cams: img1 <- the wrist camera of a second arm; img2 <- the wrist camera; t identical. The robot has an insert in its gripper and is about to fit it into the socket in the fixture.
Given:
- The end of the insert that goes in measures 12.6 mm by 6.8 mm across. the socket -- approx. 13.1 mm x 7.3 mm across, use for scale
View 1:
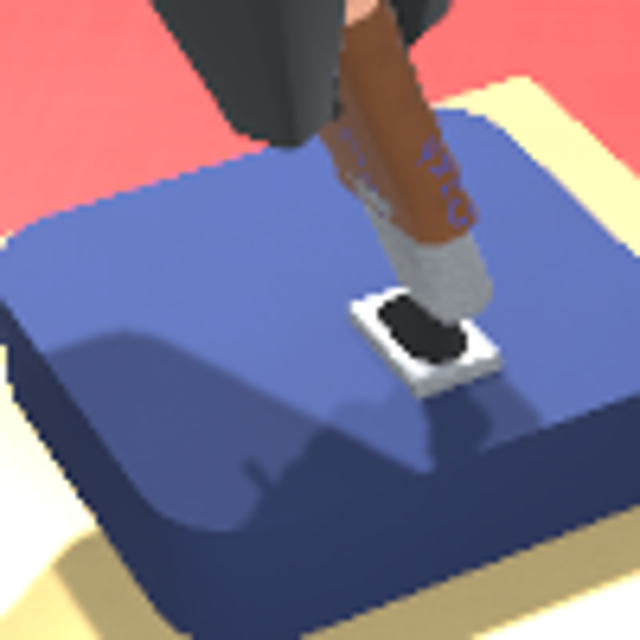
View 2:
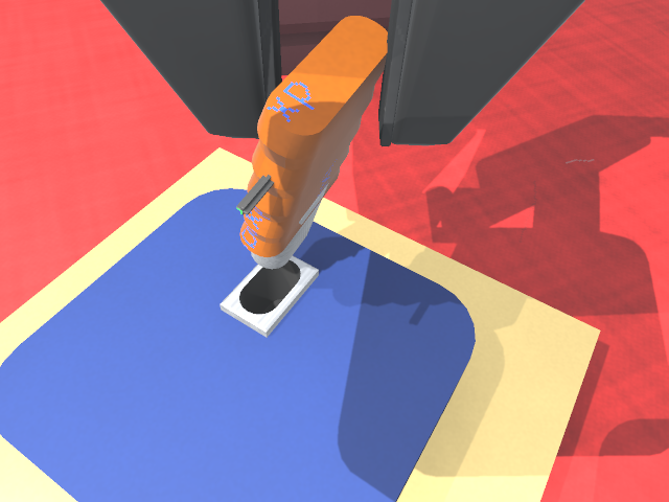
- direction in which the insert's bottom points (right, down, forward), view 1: [0.29, 0.72, 0.64]
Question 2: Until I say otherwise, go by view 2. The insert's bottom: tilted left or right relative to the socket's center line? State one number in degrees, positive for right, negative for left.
-9
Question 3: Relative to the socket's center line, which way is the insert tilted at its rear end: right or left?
right
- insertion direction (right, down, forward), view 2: [-0.04, 0.64, 0.77]
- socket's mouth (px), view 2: [270, 285]
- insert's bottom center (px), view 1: [448, 289]
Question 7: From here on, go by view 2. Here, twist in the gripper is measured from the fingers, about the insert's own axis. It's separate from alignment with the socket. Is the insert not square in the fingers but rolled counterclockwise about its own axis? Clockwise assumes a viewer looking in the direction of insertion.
no
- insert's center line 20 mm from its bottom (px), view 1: [382, 141]
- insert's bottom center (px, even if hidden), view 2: [280, 239]
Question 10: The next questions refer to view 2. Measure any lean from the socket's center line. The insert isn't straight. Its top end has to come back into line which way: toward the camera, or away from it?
away
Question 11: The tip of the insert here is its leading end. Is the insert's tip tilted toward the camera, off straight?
No.
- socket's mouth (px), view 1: [423, 327]
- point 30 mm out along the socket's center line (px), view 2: [257, 152]
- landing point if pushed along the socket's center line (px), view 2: [281, 266]
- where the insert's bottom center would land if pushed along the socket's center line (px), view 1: [450, 347]
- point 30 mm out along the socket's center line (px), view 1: [413, 84]
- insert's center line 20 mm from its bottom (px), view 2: [300, 174]
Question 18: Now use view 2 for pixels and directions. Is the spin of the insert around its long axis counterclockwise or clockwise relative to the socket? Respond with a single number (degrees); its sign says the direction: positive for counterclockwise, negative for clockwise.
+4
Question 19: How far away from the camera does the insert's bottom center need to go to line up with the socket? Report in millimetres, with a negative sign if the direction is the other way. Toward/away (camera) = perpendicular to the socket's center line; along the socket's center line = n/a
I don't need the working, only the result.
-4
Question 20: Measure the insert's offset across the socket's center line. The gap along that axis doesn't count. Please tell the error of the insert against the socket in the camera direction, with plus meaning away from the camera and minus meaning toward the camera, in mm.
+4 mm
